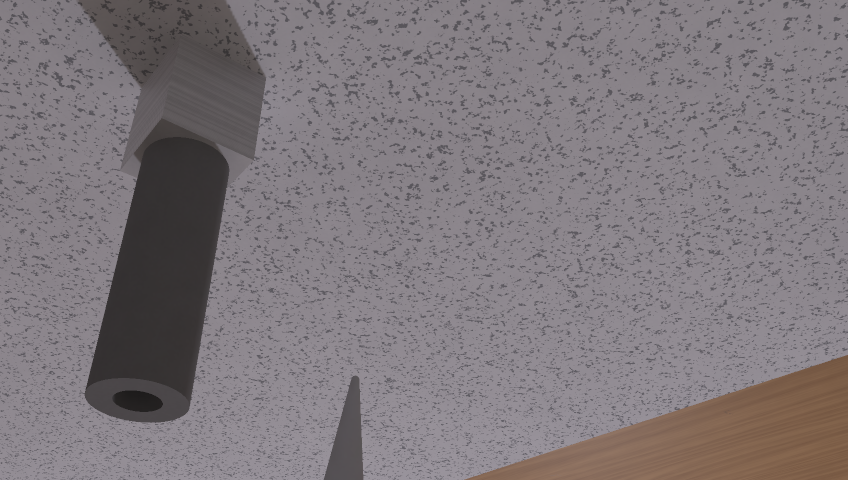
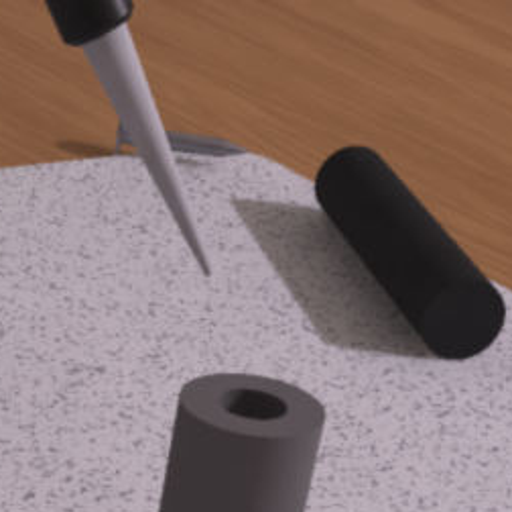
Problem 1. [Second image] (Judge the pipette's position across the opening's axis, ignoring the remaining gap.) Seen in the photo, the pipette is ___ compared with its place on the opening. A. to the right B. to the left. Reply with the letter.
B
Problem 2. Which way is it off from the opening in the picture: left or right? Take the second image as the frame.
Left
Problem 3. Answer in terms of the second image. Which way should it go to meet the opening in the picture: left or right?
Right
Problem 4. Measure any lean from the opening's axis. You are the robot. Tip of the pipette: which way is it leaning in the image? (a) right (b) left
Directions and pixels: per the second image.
a
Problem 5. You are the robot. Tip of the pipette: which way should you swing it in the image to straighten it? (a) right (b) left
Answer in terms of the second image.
b
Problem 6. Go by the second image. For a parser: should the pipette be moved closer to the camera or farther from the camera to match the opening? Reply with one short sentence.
It should be moved closer to the camera.
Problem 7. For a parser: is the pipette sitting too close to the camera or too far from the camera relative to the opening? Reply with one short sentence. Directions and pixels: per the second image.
It is too far from the camera.
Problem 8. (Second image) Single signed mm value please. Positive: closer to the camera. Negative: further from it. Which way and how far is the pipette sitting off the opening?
-40.4
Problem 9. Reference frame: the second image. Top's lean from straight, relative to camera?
3° away from the camera.
